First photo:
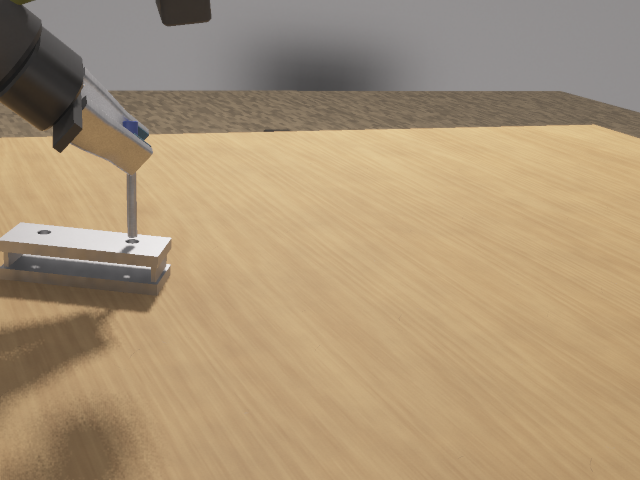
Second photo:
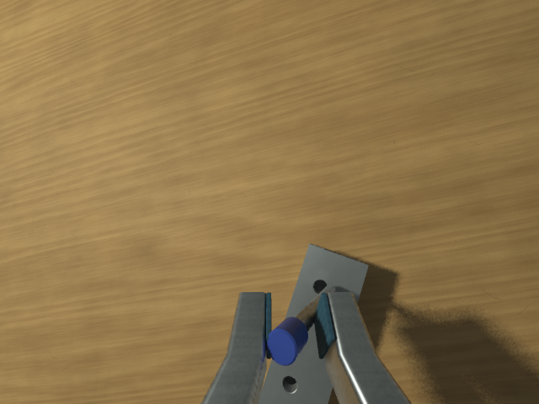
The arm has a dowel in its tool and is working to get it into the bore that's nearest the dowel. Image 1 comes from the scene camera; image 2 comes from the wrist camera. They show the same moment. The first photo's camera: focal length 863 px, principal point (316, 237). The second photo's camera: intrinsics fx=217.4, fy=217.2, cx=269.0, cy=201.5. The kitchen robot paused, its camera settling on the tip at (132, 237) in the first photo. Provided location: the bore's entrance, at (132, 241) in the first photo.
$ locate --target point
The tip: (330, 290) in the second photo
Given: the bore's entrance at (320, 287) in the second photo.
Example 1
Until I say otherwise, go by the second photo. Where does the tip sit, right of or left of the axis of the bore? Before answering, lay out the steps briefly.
Tip at (330, 290), bore at (320, 287)
Gap along the axis ≈ 4.6 mm
Pushed straight in, it lands at (330, 288)
Its miss has a component of 9.9 px right
Scale that way ≈ 1.7 px/mm
Offset = 9.9 / 1.7 = 5.8 mm
Final answer: Right
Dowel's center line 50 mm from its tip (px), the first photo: (130, 159)
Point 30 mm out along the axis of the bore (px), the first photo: (132, 196)
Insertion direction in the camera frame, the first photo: [-0.08, 0.94, 0.32]
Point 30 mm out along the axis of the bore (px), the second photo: (322, 300)
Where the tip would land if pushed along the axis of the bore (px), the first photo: (132, 244)
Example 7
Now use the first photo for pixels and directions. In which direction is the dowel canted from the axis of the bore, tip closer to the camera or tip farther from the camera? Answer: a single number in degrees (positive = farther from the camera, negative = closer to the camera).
-15
